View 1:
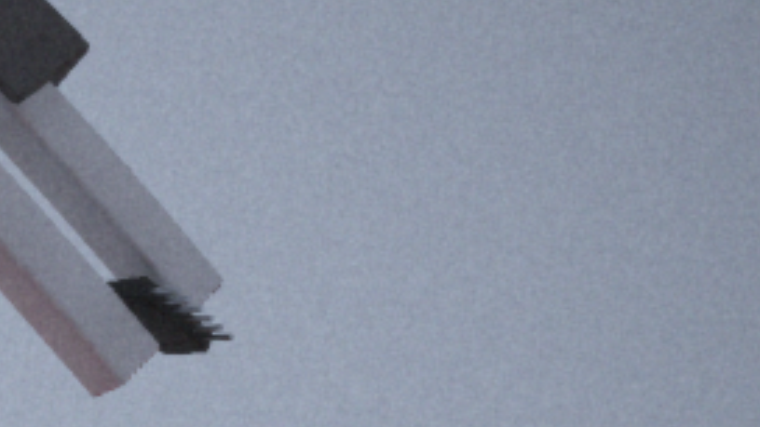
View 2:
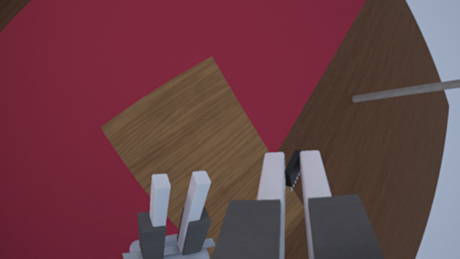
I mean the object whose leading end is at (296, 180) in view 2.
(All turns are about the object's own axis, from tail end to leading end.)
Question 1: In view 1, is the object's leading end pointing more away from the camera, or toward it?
toward
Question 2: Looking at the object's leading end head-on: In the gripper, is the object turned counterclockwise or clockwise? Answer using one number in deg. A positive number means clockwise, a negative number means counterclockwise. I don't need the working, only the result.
-23
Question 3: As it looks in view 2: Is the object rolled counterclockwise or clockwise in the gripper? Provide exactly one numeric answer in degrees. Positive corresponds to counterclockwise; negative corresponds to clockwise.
-23
